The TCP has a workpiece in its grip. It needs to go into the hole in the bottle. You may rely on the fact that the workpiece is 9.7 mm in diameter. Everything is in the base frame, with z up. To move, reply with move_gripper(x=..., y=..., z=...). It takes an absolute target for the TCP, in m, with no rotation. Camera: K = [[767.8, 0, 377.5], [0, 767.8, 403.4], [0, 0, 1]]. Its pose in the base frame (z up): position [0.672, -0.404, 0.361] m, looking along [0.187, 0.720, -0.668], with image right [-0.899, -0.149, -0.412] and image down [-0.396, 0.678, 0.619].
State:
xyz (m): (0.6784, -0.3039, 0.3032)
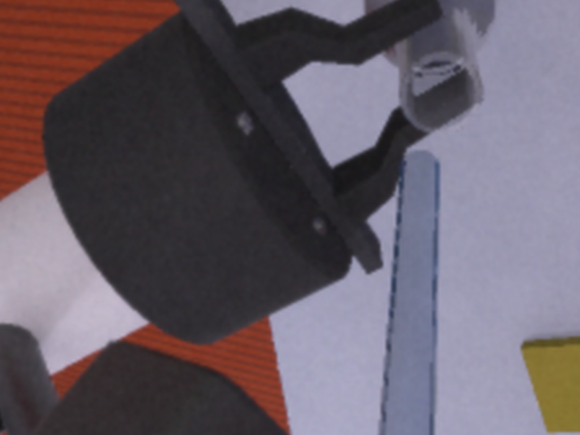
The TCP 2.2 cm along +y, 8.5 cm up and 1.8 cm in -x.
move_gripper(x=0.6604, y=-0.2819, z=0.3882)
